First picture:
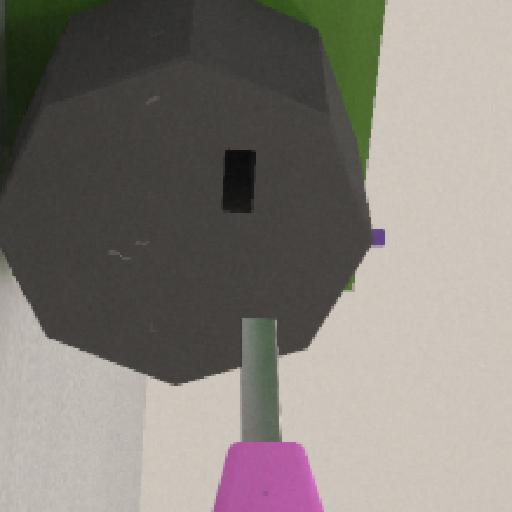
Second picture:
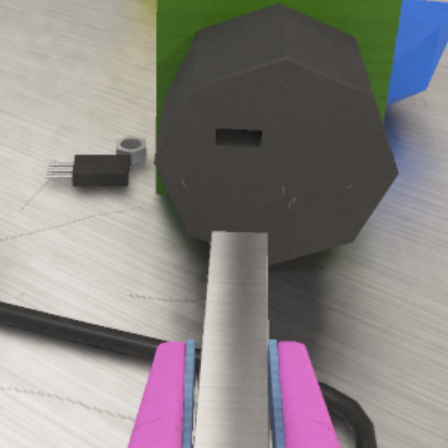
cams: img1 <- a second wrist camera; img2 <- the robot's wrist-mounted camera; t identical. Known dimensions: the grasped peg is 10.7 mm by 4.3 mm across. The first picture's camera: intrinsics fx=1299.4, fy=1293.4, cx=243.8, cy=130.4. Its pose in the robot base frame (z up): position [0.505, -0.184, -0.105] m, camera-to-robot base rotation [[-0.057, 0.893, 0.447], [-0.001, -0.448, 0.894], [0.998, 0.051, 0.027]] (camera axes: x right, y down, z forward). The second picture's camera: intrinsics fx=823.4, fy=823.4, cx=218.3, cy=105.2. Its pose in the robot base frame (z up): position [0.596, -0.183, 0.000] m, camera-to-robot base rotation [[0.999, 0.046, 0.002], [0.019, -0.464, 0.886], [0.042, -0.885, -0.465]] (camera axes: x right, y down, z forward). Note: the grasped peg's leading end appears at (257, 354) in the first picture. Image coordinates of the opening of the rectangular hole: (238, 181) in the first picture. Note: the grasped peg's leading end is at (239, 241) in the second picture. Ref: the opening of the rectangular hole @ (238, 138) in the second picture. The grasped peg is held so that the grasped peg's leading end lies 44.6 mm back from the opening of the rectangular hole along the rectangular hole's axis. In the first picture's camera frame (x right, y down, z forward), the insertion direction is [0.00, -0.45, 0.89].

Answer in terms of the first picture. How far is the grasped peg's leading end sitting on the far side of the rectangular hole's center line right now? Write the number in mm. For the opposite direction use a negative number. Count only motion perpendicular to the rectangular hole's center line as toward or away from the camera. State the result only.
0.0

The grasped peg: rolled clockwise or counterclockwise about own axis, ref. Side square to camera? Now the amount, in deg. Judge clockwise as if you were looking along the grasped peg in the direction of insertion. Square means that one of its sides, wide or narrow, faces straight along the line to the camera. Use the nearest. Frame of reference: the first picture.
2.1 degrees clockwise
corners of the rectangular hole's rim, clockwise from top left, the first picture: (225, 148), (256, 150), (252, 213), (221, 211)
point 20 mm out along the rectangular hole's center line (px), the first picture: (238, 249)
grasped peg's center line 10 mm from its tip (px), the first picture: (259, 404)
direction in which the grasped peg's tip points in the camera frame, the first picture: [0.00, -0.42, 0.91]
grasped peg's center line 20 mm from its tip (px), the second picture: (236, 311)
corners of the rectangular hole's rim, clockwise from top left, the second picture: (216, 128), (262, 130), (260, 147), (215, 145)
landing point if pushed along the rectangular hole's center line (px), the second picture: (238, 129)
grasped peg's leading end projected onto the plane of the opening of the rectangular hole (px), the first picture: (254, 181)

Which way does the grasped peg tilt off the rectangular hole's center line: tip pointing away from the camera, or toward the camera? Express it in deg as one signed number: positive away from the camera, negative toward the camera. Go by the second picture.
0.1

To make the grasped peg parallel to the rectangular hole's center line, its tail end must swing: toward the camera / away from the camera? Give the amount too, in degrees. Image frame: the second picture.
0.1 degrees away
